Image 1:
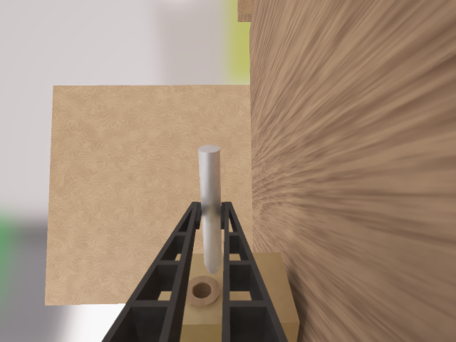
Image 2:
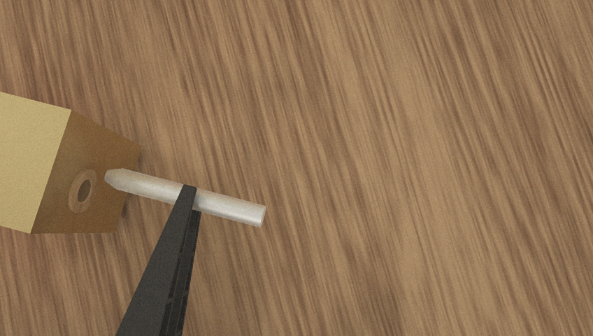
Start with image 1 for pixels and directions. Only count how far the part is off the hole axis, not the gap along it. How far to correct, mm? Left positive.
7 mm
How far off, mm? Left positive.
-7 mm
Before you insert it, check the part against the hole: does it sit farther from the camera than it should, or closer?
Farther
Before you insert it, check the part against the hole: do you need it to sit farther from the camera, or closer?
Closer
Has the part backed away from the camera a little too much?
Yes
